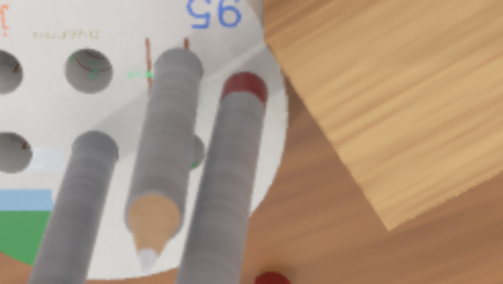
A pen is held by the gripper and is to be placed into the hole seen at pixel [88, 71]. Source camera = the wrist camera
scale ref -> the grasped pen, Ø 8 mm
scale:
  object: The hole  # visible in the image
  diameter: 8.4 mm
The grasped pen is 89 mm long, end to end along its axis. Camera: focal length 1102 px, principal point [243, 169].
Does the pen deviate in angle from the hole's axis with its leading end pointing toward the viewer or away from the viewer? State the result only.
toward
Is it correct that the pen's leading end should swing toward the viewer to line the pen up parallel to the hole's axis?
no
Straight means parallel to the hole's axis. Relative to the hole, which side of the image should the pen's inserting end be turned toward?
Left
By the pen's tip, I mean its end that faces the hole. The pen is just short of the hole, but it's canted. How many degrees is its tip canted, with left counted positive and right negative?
-4°
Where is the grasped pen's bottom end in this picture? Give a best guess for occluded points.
[245, 90]
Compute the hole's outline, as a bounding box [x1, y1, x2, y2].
[64, 48, 113, 93]
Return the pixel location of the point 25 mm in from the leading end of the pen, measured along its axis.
[231, 160]
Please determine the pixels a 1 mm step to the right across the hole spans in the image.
5.9
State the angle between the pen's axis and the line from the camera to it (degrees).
26
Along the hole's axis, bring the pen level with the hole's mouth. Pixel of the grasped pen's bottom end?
[245, 88]
